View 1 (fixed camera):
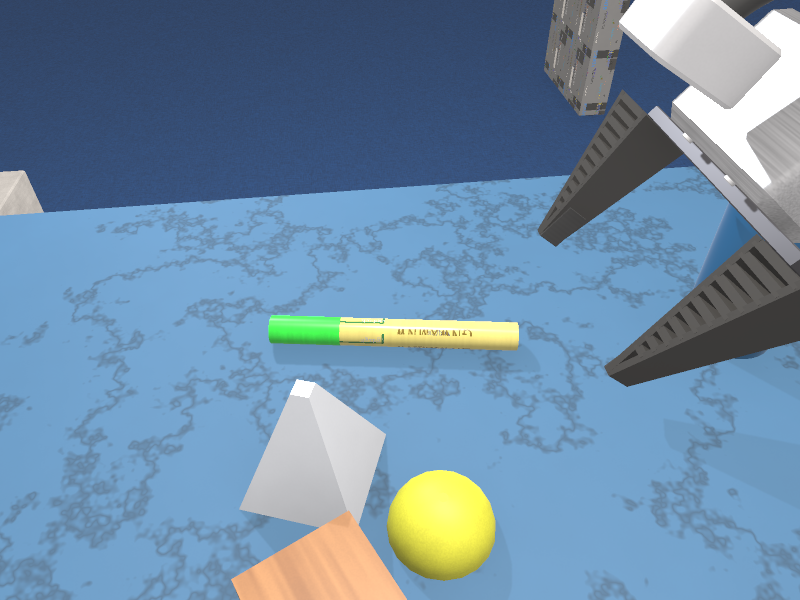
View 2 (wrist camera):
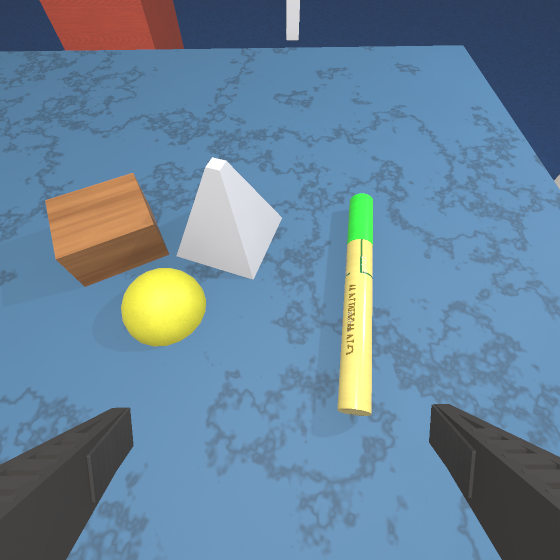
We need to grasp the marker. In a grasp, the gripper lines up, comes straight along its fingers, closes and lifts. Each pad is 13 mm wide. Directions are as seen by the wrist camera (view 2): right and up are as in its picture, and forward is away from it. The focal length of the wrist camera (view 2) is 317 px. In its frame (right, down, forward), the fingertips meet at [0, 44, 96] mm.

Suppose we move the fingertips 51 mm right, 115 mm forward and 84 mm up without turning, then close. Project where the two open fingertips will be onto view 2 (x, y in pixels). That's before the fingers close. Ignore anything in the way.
[289, 220] and [424, 218]

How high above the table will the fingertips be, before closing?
11 mm

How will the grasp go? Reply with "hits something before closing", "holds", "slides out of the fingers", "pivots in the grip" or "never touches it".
holds
